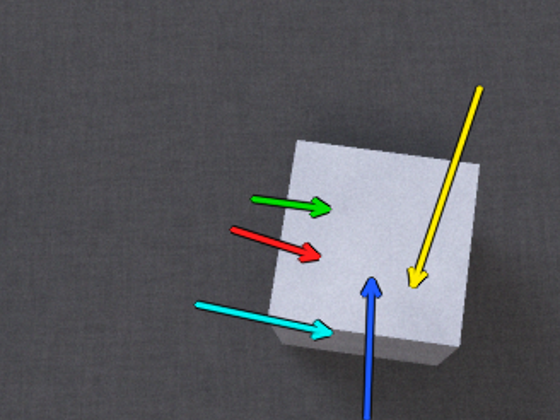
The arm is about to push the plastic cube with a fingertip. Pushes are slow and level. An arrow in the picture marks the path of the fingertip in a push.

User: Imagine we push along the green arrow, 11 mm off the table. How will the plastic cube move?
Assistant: It slides, and turns clockwise by about 10° (seen from above).
